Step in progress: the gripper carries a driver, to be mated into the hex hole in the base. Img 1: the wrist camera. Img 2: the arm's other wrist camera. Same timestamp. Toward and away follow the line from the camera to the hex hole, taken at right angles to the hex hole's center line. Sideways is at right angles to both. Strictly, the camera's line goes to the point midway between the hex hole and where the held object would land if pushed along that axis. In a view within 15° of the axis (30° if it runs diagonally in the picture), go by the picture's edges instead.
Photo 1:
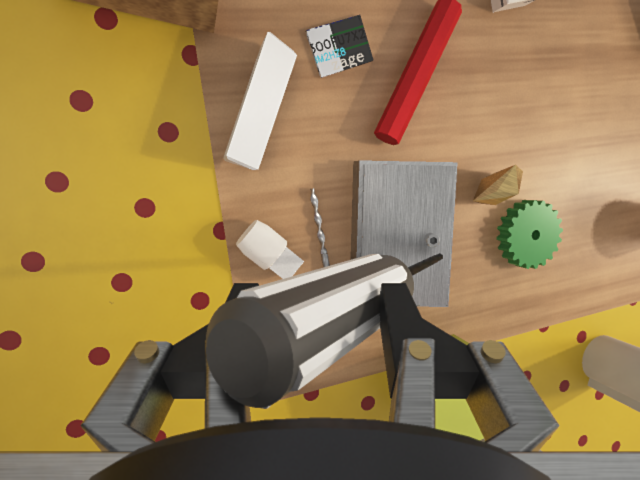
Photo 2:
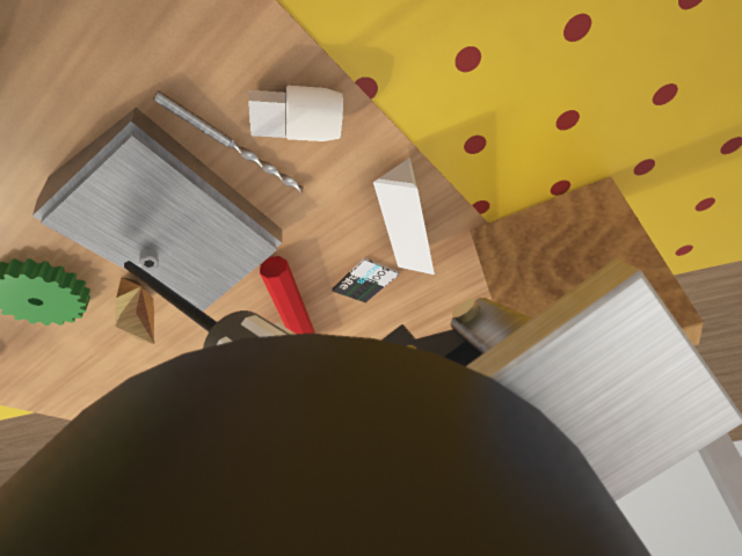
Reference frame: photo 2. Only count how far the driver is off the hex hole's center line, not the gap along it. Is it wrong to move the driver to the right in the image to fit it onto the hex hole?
No
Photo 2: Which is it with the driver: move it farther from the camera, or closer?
Move it farther from the camera, 3.0 mm.
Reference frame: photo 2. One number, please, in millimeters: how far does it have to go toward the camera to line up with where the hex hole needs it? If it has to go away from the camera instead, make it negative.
-3.0 mm
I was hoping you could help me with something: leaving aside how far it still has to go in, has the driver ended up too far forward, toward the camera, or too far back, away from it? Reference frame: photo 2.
forward
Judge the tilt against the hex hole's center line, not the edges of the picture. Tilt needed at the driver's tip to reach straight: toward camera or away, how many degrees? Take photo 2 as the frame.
Toward, 22°
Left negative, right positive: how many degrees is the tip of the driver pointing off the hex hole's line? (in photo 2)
-19°
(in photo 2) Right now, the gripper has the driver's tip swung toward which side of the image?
Left
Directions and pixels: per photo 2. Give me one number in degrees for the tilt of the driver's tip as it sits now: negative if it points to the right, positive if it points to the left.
+19°
